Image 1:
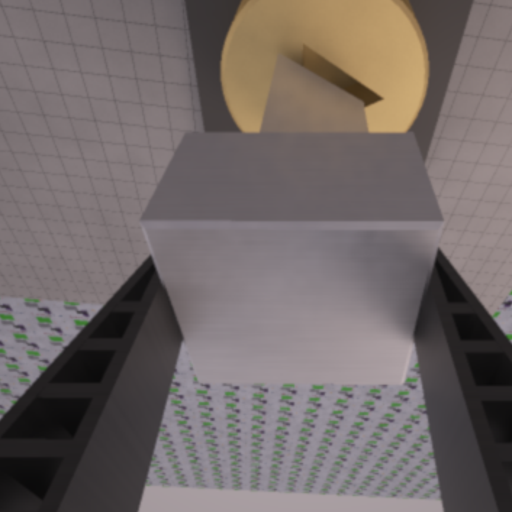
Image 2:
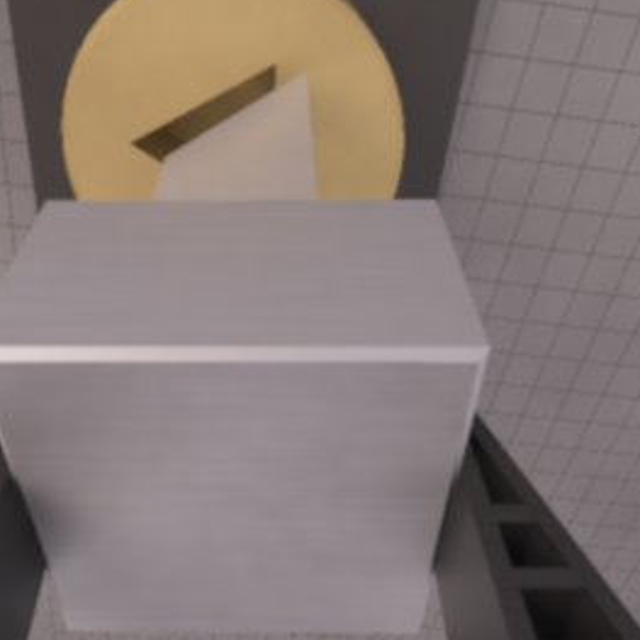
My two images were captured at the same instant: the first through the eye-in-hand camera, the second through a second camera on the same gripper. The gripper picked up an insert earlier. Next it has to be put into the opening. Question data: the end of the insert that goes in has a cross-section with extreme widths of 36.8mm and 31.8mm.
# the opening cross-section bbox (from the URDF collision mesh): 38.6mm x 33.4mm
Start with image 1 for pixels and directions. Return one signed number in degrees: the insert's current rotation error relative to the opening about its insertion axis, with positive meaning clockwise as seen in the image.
-3.8
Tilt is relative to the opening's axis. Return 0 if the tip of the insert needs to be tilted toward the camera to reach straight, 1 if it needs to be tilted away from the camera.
0
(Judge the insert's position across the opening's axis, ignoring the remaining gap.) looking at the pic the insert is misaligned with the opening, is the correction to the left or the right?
to the right
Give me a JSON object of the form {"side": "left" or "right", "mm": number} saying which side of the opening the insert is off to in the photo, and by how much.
{"side": "left", "mm": 8.0}
